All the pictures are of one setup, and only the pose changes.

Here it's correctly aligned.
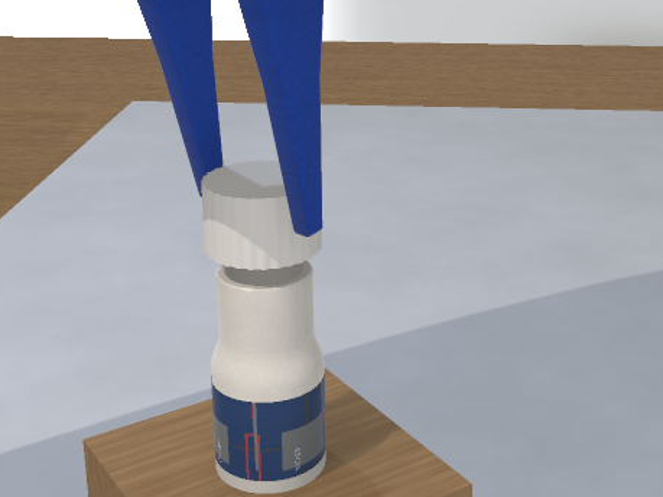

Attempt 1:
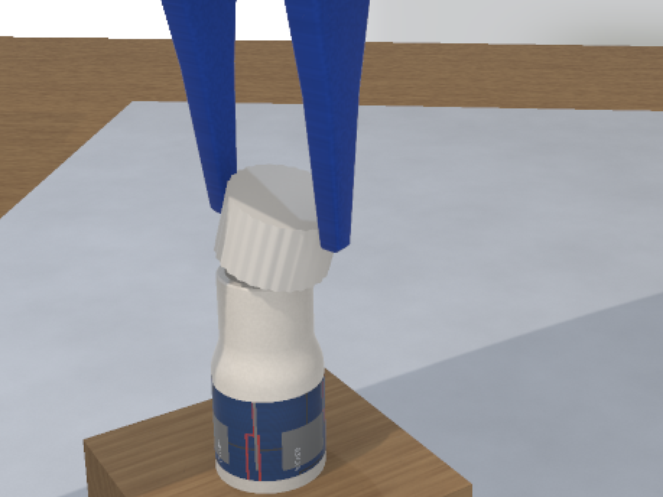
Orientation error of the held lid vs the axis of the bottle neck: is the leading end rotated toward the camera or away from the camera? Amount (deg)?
away, 13°
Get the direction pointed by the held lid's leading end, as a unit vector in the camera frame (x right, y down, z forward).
[-0.24, 0.85, 0.46]

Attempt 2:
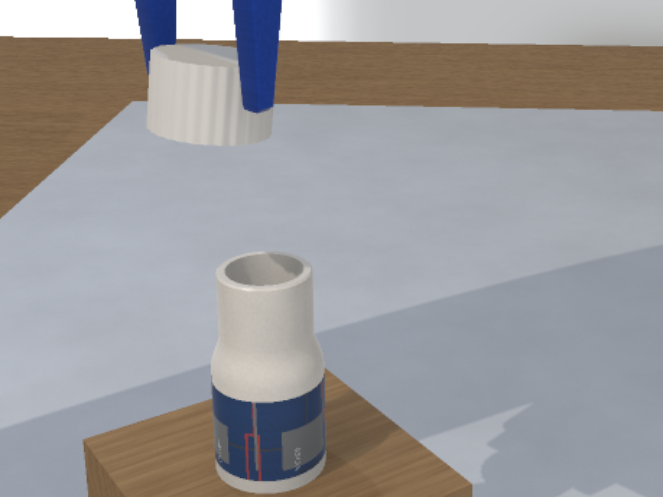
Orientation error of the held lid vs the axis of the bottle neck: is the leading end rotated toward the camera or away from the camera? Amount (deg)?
toward, 3°
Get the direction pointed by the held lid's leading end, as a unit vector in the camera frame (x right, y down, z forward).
[-0.10, 0.96, 0.24]

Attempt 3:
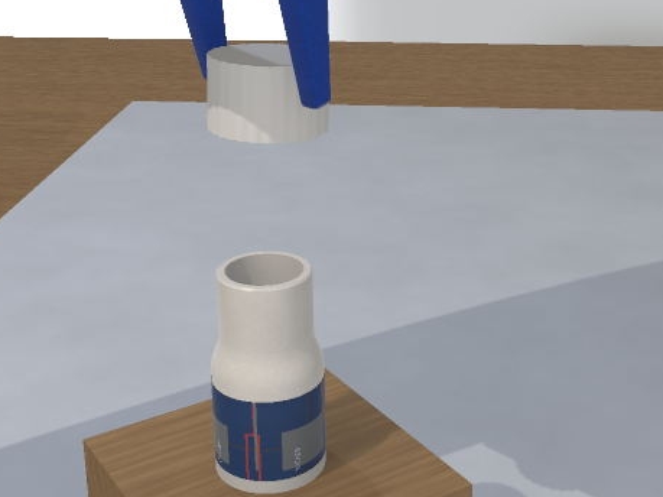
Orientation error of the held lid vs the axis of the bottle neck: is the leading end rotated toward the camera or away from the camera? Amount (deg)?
toward, 1°
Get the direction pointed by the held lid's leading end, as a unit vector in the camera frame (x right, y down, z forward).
[-0.04, 0.96, 0.28]

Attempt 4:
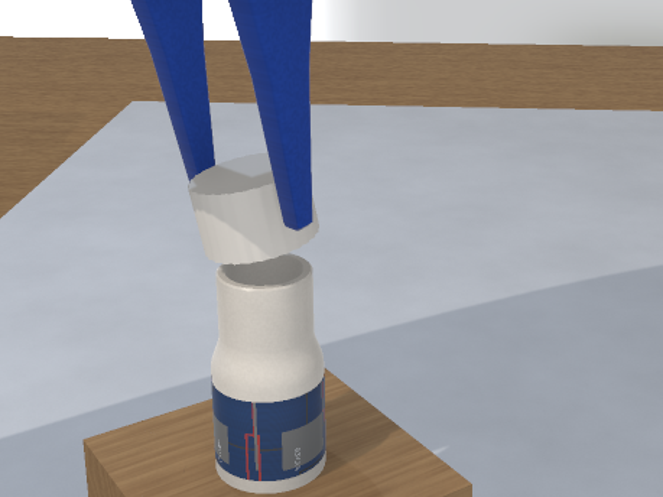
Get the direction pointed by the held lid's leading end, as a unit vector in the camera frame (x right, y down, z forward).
[0.19, 0.94, 0.30]

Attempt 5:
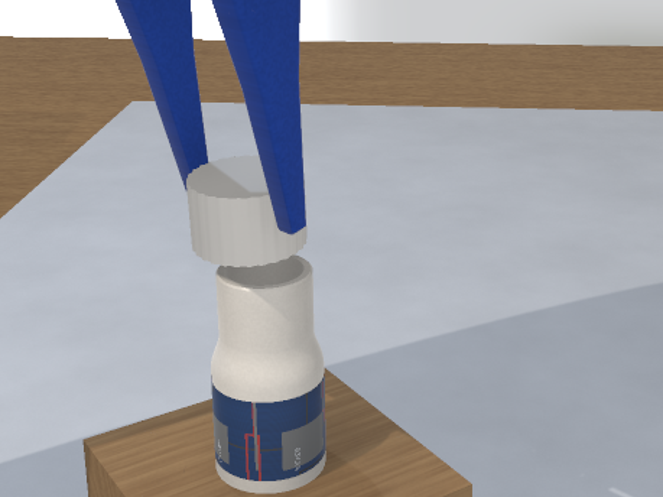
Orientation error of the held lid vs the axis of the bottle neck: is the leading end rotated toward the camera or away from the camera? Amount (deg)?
away, 3°
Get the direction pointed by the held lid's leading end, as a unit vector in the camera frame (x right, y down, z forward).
[0.02, 0.94, 0.35]
